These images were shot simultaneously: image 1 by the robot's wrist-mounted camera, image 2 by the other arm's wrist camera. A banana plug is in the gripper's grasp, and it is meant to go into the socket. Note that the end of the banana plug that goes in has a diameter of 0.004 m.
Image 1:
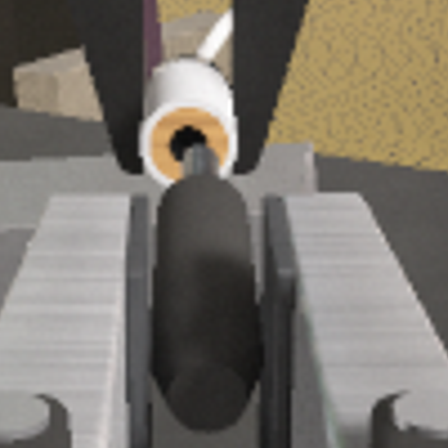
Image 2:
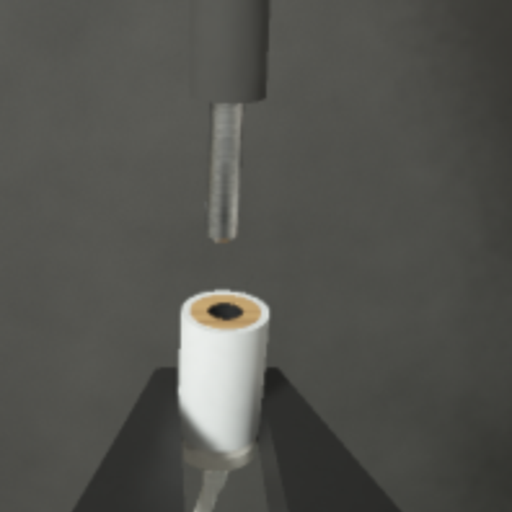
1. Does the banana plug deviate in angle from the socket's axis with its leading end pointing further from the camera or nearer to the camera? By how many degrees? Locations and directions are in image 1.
nearer, 1 degree
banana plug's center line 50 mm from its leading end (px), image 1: (206, 357)
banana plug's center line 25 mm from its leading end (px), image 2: (229, 35)
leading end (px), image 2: (221, 237)
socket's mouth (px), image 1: (188, 145)
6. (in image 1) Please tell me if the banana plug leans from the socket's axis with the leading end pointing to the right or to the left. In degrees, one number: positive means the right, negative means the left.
0
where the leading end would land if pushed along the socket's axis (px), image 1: (199, 131)
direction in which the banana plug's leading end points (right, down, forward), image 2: [-0.01, 0.97, 0.23]
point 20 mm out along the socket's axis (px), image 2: (232, 166)
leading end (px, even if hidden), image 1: (200, 160)
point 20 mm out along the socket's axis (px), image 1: (190, 200)
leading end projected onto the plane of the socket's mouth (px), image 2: (217, 317)
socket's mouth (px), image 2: (225, 311)
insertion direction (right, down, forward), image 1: [0.00, -0.19, 0.98]
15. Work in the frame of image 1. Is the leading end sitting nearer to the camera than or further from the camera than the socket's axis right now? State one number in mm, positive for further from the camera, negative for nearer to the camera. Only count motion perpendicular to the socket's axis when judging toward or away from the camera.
-1.6
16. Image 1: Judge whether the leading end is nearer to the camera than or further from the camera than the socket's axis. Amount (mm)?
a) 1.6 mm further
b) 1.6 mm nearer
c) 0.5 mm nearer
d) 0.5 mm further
b
